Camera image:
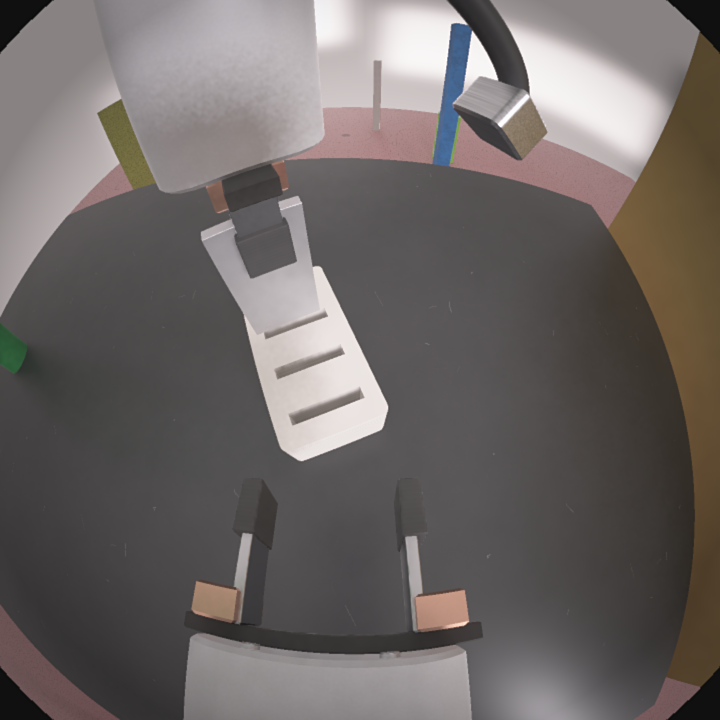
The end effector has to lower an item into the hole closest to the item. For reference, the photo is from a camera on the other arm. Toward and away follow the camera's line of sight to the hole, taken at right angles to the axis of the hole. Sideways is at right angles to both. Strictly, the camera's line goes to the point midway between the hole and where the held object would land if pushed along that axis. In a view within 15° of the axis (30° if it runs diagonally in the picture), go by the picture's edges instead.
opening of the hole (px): [295, 323]
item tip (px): [287, 318]
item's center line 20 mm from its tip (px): [280, 301]
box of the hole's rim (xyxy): [262, 308, 328, 339]
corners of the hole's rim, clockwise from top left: [262, 330], [324, 308], [328, 316], [265, 339]
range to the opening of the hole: 19.7 cm
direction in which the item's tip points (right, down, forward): [-0.02, 0.38, 0.93]
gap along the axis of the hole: 10.7 mm
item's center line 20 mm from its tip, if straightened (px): [279, 299]
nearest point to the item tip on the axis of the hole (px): [292, 313]
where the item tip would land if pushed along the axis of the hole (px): [290, 328]

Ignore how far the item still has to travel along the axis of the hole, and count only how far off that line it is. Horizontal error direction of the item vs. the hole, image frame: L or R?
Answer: L

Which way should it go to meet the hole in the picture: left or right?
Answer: Right

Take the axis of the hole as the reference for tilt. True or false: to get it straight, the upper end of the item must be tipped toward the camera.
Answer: False

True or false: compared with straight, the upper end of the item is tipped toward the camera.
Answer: True

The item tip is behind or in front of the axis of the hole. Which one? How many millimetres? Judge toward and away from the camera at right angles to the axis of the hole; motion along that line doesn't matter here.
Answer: 2.2 mm in front

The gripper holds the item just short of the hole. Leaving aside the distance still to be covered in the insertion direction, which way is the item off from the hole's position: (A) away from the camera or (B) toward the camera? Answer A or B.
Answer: B

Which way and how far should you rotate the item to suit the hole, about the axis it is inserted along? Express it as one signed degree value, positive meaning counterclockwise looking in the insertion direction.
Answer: -2°
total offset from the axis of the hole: 4.5 mm
